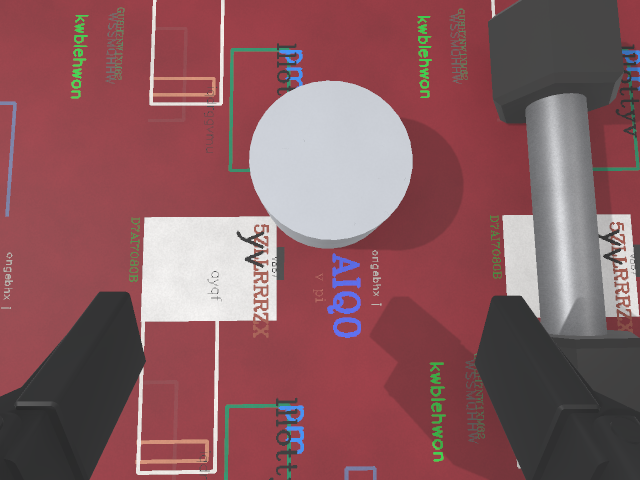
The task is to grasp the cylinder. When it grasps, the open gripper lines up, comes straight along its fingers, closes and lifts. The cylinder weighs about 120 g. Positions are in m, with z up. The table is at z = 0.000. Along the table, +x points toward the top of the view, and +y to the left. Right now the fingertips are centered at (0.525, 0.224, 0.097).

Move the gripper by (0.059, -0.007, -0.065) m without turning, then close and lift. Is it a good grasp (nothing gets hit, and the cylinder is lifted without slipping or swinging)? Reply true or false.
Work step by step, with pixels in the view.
Open fingertips: (224, 168) and (430, 171)
Their height above the table: 0.032 m
Way in: clear.
The fingers overlap it by 0.016 m from their tips.
Width at the pads: 0.064 m
Once gripped, the pads press on it head-on.
Weight: about 120 g
Center of mass: (329, 171)
The pads can hold that.
Answer: true

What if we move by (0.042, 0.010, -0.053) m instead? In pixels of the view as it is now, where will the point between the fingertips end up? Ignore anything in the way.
(284, 205)

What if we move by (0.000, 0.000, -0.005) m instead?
(311, 327)
